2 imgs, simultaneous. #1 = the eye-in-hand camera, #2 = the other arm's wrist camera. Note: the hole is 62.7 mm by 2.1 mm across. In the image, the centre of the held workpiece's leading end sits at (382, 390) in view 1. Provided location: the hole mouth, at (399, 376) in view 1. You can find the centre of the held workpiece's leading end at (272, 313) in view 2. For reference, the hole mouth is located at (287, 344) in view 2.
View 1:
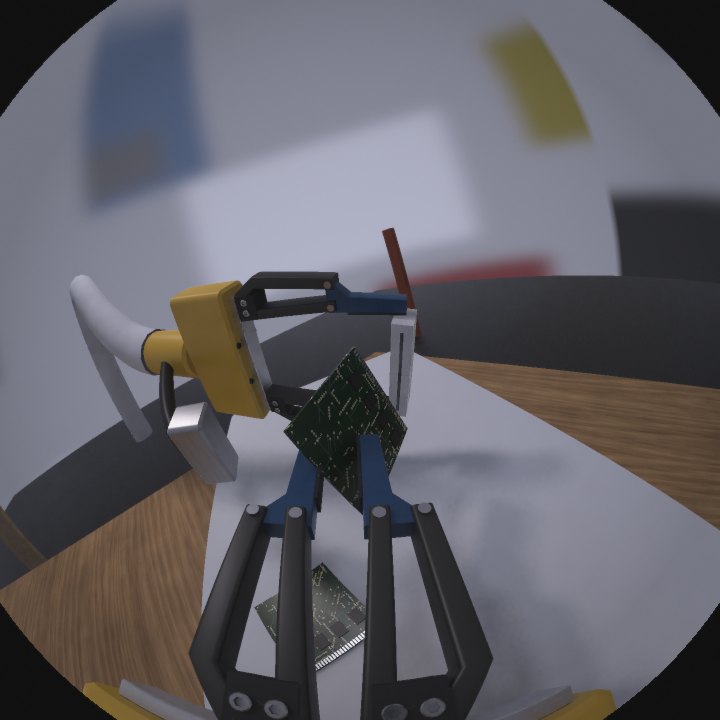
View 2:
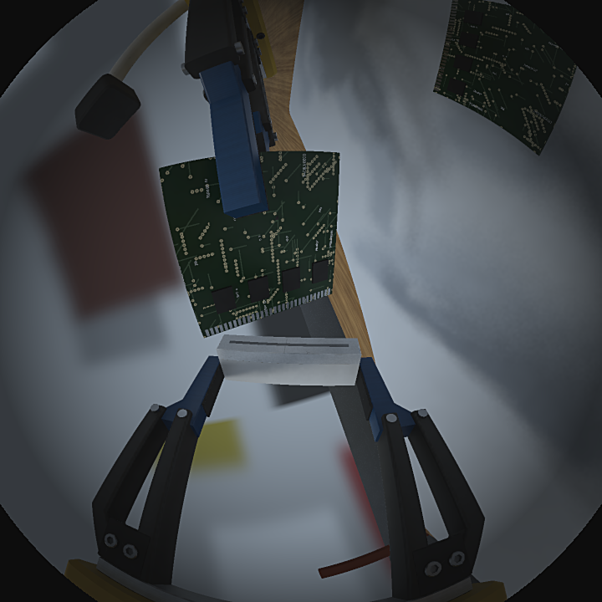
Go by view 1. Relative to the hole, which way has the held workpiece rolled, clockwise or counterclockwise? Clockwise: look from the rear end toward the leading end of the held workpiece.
counterclockwise
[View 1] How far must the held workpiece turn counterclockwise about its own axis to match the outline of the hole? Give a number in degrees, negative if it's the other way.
-32.0
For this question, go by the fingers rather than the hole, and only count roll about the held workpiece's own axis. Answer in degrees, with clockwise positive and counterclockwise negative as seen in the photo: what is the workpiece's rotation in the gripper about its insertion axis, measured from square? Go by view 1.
-33.9°
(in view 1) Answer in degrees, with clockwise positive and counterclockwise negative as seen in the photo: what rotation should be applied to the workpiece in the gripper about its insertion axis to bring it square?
+33.9°
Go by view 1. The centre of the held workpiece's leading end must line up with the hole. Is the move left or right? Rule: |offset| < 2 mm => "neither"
right
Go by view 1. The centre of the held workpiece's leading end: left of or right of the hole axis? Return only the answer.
left
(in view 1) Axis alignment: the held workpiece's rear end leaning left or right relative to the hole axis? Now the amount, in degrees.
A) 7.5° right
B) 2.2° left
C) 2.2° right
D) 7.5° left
D
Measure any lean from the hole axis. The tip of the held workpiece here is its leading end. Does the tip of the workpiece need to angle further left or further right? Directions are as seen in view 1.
Further left
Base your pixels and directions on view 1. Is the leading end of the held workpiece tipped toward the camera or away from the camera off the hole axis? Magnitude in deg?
toward, 1.4°
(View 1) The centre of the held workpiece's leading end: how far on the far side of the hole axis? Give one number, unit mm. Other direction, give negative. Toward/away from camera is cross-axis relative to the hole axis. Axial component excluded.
-4.0
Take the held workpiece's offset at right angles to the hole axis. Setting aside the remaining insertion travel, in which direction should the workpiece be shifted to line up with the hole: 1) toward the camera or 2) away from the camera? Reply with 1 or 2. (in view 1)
2
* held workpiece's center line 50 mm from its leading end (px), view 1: (345, 458)
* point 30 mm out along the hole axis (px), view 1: (391, 407)
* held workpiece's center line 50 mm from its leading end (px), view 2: (261, 194)
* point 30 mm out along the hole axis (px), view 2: (285, 291)
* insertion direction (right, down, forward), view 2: [0.00, 0.88, 0.48]
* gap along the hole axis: 22.6 mm
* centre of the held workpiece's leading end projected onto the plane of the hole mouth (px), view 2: (275, 353)
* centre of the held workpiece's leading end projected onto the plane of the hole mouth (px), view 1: (389, 368)
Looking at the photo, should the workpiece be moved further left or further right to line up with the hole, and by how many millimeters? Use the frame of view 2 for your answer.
Further right, 6.2 mm
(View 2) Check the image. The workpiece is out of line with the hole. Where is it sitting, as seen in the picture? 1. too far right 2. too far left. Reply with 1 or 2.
2
